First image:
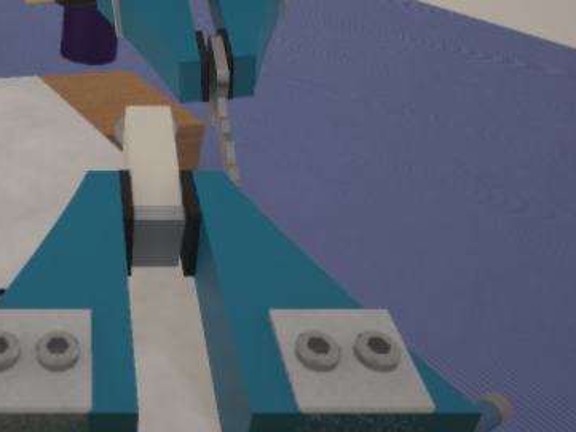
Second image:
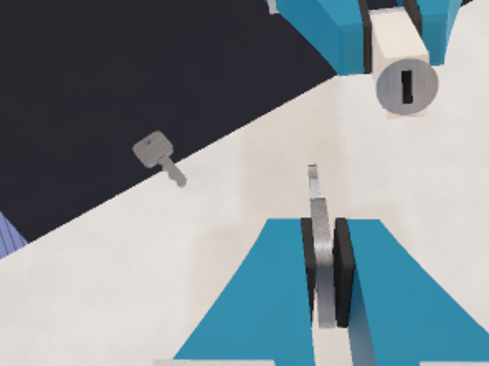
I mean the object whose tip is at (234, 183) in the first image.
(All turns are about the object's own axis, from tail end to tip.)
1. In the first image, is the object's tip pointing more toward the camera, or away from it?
toward
